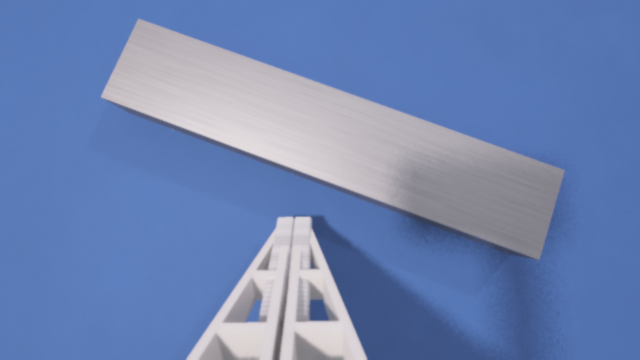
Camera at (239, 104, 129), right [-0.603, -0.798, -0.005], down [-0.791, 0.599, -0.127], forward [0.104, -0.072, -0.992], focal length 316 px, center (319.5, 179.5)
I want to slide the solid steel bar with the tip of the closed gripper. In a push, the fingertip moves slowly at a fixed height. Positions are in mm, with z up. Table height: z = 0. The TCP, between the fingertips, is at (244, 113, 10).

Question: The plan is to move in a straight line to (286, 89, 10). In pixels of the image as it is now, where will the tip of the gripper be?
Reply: (280, 100)

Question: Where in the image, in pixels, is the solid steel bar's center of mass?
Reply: (327, 139)

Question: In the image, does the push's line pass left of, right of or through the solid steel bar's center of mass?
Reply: Left of it

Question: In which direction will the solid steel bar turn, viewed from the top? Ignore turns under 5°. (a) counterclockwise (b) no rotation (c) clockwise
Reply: c

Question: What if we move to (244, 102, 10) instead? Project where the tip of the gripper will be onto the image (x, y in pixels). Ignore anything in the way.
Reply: (319, 208)

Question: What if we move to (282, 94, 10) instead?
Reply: (276, 118)
